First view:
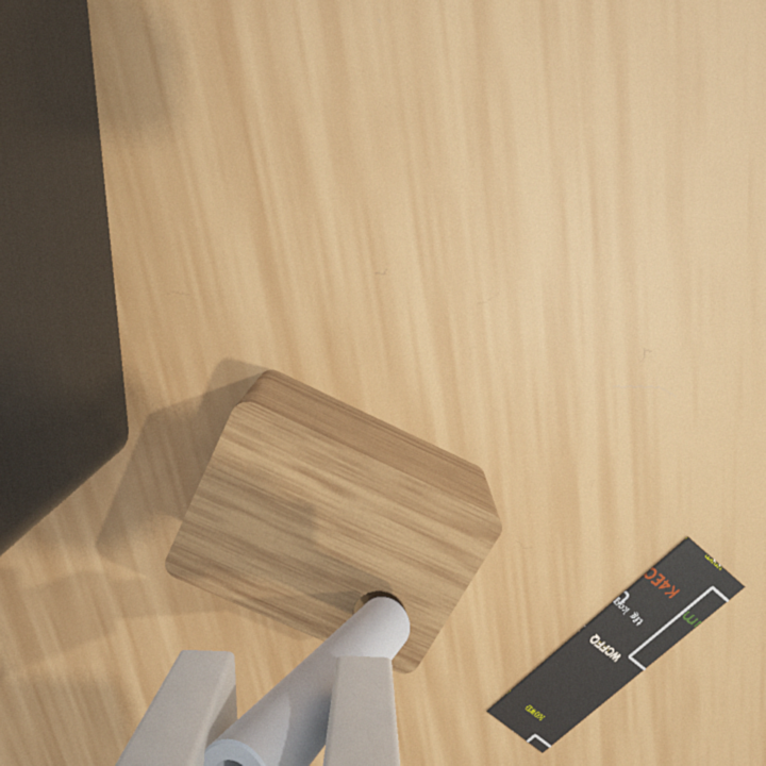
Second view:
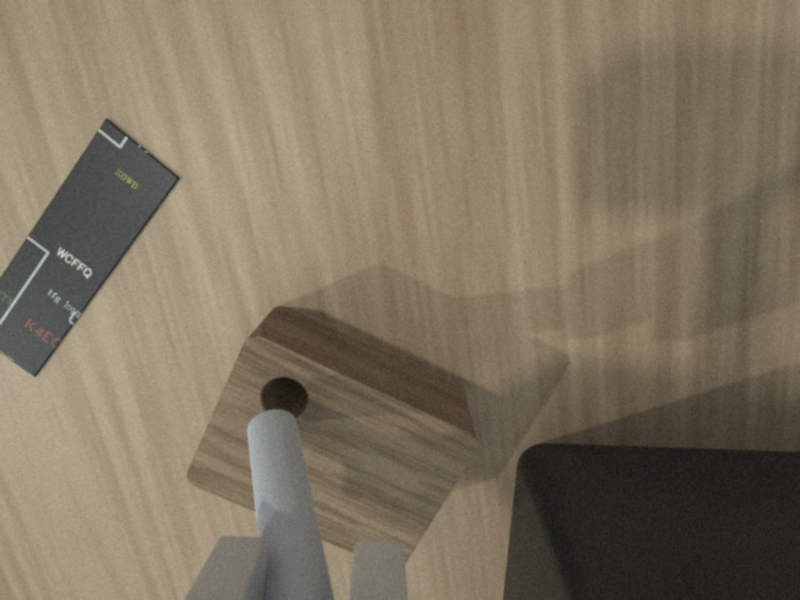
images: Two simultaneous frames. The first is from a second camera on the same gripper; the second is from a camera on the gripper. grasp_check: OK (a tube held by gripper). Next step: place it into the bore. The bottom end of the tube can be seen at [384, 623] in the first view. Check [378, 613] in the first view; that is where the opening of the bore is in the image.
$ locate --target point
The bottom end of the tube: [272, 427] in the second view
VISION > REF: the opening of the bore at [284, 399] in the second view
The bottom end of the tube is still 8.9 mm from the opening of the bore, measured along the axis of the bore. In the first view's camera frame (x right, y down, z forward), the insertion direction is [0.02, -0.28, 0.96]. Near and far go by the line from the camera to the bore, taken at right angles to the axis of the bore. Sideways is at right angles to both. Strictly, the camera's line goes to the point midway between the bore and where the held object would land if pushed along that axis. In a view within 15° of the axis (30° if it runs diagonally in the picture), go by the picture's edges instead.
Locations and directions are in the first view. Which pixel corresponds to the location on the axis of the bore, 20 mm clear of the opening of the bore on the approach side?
[376, 670]
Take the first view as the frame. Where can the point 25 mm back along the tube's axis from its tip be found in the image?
[343, 667]
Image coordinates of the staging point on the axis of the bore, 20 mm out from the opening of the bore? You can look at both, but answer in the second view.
[266, 436]
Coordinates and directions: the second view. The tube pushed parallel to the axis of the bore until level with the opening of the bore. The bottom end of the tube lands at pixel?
[280, 411]
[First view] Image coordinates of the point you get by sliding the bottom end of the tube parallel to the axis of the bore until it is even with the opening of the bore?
[384, 601]
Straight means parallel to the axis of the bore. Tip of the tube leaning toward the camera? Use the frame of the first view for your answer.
No
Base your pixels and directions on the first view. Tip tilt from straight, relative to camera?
17° away from the camera.
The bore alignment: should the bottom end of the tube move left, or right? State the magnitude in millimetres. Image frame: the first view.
left, 1 mm
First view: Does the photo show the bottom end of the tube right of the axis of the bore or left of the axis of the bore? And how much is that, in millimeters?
right, 1 mm
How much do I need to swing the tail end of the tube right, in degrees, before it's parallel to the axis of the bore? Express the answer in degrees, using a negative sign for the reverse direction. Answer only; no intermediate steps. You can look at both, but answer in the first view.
19
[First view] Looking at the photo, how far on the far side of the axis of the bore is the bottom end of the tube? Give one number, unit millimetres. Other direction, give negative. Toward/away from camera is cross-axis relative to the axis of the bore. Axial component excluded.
-4
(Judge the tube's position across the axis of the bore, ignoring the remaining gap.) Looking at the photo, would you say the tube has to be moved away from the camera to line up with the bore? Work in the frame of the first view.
Yes
